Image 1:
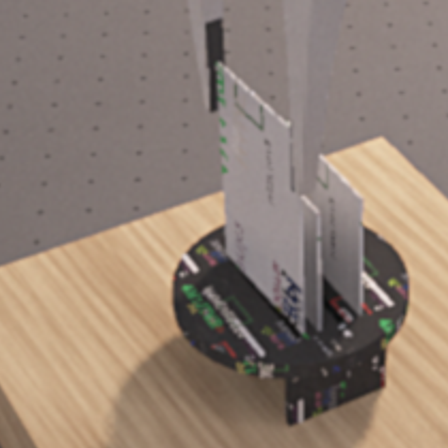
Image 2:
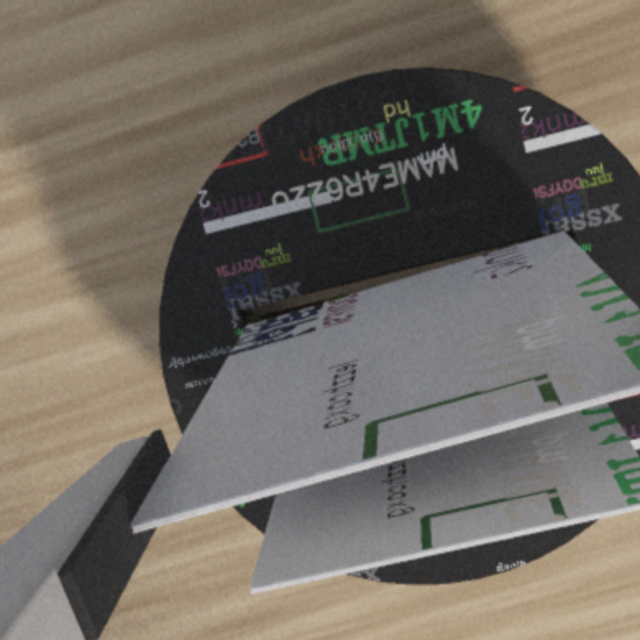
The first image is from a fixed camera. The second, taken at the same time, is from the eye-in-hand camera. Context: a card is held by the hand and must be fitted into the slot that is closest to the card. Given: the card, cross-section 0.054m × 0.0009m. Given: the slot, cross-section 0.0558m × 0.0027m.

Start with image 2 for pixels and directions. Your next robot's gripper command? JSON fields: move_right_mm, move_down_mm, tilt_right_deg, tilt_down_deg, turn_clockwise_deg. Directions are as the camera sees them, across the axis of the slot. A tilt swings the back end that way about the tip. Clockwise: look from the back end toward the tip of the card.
{"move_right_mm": 0.2, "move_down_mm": -0.3, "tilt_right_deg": 0, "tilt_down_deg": 0, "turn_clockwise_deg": 3}
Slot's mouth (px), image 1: (263,292)
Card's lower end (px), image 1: (264,292)
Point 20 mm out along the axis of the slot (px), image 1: (261,250)
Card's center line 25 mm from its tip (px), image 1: (262,239)
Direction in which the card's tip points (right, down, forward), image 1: [0.00, 0.80, 0.60]
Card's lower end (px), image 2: (403,281)
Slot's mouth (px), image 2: (404,279)
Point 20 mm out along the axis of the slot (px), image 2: (405,304)
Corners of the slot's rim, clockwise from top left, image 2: (239,311), (571,229), (574,246), (243,326)
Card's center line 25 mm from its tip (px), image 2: (403,313)
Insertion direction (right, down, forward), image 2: [0.03, -0.31, 0.95]
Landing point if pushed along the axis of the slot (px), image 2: (403,281)
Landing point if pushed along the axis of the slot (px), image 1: (264,292)
